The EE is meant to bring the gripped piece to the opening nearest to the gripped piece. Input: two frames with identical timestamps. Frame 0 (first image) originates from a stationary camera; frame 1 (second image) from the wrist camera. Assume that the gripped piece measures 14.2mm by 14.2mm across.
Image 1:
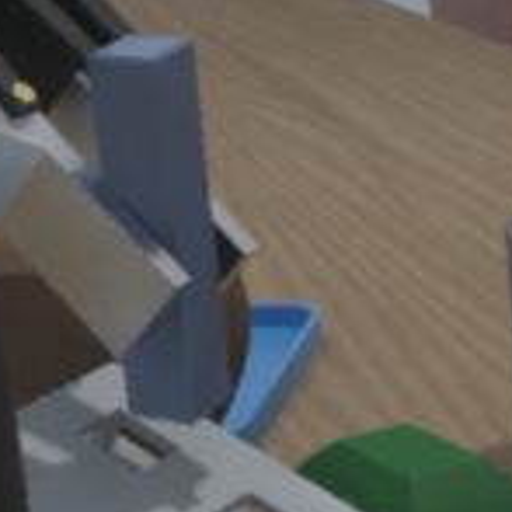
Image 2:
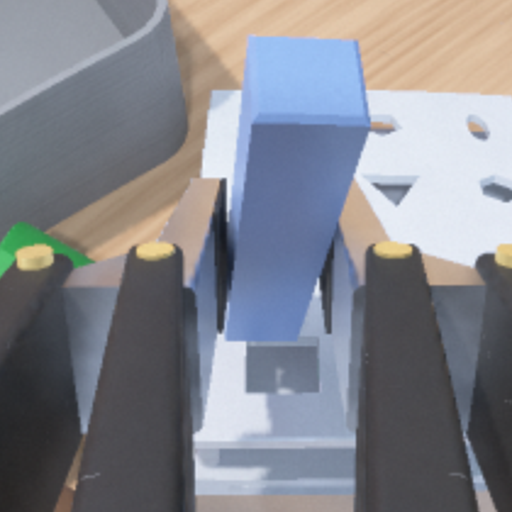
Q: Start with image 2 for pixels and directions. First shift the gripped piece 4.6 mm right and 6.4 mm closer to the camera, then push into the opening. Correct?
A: Not yet. Swing the gripped piece's rear end 6° left and 20° farther from the camera, pivoting on its leading end. Roll it 4° clockwise, as seen from its rear end. Then make that move, and push it straight in.
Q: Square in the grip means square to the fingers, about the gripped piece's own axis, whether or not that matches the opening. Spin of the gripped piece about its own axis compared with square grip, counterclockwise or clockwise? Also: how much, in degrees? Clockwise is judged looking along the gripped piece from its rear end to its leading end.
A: Counterclockwise, 3°
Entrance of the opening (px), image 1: [127, 440]
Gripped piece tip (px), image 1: [180, 407]
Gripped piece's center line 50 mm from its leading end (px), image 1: [152, 153]
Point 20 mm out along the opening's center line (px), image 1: [153, 349]
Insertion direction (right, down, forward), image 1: [-0.22, 0.93, 0.30]
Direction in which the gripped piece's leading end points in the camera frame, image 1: [0.12, 0.98, 0.18]
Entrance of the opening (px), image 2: [282, 364]
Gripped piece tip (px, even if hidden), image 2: [259, 309]
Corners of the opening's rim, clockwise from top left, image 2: [246, 337], [317, 336], [320, 393], [244, 393]
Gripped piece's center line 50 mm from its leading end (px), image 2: [288, 168]
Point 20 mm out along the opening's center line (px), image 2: [282, 294]
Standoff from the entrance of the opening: 9.4 mm
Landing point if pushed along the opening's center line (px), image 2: [260, 340]
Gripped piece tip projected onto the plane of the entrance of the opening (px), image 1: [168, 449]
